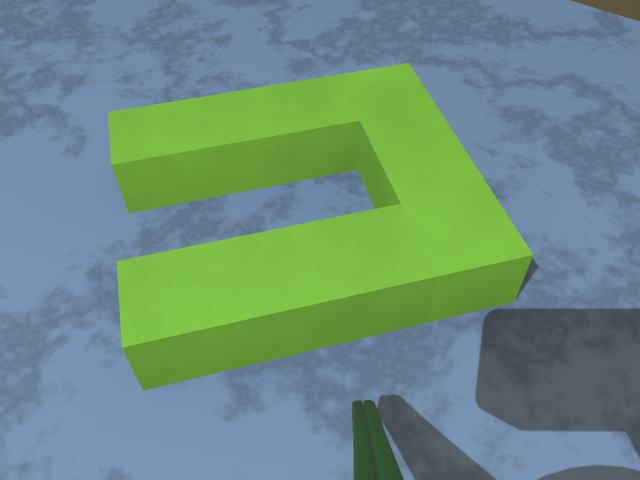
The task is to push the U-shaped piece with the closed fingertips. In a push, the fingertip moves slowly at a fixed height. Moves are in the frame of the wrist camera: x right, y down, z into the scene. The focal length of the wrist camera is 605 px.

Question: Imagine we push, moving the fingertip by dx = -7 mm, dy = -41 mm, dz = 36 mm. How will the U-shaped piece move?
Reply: It slides along with almost no turn.
